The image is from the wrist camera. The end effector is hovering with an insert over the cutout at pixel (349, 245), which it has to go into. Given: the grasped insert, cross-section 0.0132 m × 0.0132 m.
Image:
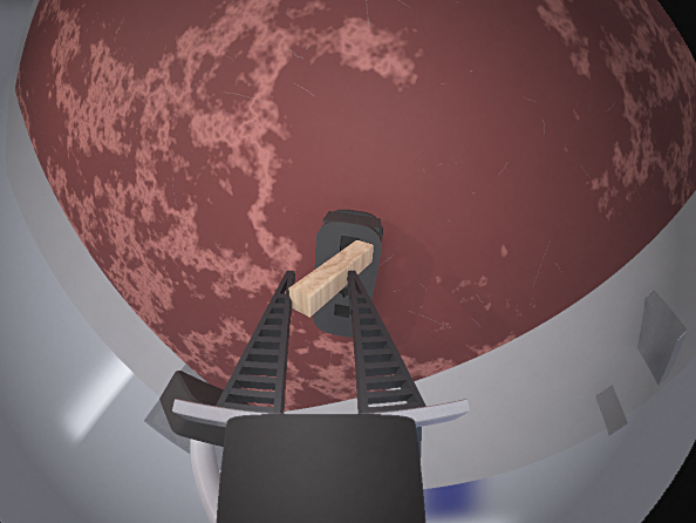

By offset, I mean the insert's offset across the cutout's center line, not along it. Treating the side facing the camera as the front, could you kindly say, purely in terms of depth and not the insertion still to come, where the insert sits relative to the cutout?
In front of it

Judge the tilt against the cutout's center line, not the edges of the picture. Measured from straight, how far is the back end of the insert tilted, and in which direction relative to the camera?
5°, away from the camera

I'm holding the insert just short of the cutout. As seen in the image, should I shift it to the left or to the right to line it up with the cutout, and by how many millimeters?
To the left, 10.6 mm

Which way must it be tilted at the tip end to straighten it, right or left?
left

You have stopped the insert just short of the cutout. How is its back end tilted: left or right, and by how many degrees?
Left, 22°

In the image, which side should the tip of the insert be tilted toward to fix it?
Left
